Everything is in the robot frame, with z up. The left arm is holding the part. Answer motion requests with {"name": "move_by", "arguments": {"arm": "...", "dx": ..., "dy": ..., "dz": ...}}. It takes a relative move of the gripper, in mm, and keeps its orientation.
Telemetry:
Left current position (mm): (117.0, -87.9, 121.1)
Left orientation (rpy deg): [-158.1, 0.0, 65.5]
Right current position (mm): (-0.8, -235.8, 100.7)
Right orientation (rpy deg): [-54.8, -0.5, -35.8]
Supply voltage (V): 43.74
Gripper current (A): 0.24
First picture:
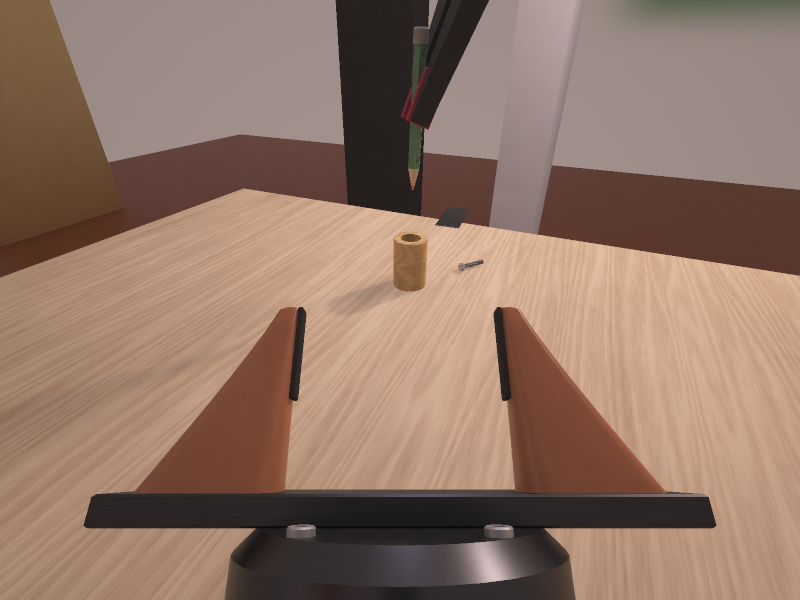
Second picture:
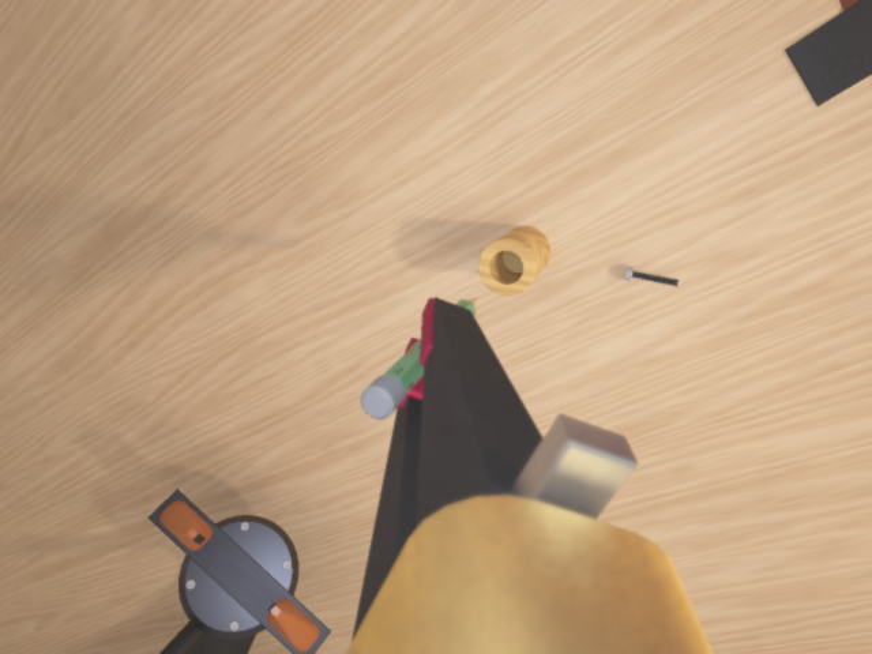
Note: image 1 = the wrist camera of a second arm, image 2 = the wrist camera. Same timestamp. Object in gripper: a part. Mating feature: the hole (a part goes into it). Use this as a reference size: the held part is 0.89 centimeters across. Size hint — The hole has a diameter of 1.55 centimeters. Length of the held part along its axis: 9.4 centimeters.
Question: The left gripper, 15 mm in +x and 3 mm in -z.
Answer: {"name": "move_by", "arguments": {"arm": "left", "dx": 15.0, "dy": 0.0, "dz": -3.0}}
